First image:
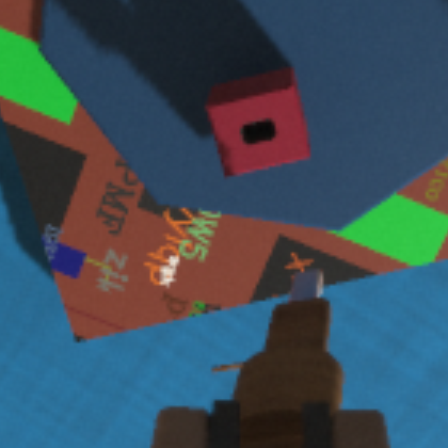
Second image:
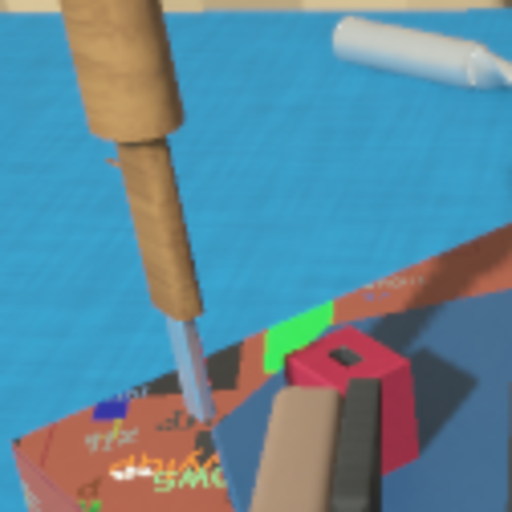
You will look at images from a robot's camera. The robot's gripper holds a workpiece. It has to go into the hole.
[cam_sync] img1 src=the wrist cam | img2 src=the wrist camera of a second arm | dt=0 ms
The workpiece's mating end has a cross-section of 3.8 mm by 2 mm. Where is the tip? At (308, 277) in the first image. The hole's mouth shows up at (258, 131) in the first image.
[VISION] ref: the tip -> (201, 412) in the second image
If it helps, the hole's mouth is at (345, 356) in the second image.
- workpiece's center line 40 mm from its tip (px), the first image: (284, 409)
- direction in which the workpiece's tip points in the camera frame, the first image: [0.10, -0.42, 0.90]
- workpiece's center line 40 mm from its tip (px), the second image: (120, 49)
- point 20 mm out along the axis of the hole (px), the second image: (326, 198)
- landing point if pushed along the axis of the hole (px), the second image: (205, 432)
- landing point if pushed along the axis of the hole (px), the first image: (308, 271)

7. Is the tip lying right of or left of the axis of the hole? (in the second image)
left

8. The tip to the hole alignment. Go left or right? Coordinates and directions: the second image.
right

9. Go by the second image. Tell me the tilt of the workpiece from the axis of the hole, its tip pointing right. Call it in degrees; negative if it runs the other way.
2

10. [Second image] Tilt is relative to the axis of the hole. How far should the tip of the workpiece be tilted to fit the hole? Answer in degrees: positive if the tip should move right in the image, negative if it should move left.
-2°

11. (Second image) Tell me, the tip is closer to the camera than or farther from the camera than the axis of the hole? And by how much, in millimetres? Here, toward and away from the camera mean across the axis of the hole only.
closer, 11.5 mm

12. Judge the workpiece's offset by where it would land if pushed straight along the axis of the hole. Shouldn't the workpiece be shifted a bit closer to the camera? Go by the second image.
No

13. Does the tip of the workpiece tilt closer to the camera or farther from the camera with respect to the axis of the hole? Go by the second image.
closer

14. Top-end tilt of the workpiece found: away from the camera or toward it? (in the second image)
The top end is tilted 4° away from the camera.

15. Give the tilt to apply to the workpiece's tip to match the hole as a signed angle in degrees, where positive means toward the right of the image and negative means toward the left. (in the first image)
-4°

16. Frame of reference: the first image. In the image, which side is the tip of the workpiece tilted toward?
Right
